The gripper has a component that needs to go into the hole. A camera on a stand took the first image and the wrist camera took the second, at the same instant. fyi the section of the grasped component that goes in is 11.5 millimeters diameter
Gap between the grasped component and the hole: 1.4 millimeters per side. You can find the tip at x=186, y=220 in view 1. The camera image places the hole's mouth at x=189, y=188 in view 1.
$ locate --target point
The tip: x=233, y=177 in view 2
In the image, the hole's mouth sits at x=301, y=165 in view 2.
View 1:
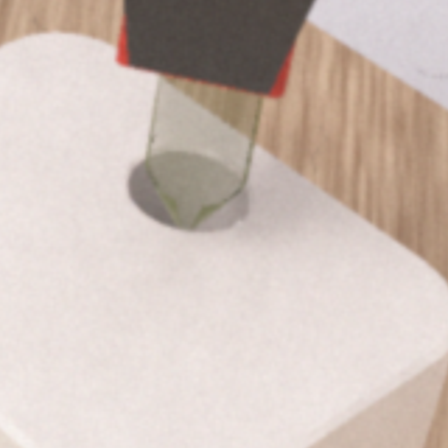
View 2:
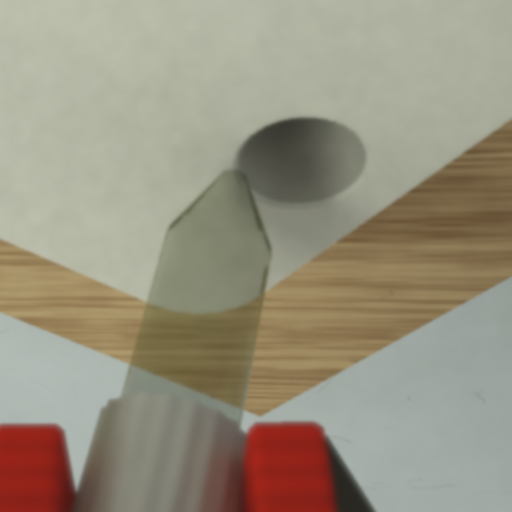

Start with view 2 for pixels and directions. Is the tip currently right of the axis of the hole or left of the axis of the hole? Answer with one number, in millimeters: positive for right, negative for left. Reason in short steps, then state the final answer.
Tip at x=233, y=177, hole at x=301, y=165
Gap along the axis ≈ 1.6 mm
Pushed straight in, it lands at x=233, y=167
Its miss has a component of 67.6 px left
Scale that way ≈ 8.84 px/mm
Offset = 67.6 / 8.84 = 7.6 mm
Final answer: -7.6
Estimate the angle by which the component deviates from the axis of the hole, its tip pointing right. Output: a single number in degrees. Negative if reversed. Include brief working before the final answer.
Tip at x=233, y=177
30 mm back along its center line: x=181, y=405
If it were straight, that would be at x=234, y=413
The difference has a component of 52.5 px left
At about 10.66 px/mm, that's 52.5 / 10.66 = 4.9 mm
Its rear end leans asin(4.9 / 30) = 9° that way, so its tip points right
Final answer: 9
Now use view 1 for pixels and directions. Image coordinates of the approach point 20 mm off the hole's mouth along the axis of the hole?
x=214, y=60
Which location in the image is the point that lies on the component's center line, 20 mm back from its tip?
x=206, y=111
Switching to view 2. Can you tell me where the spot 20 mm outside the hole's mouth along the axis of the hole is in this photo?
x=311, y=310
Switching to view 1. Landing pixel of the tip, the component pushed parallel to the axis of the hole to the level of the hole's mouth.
x=184, y=230
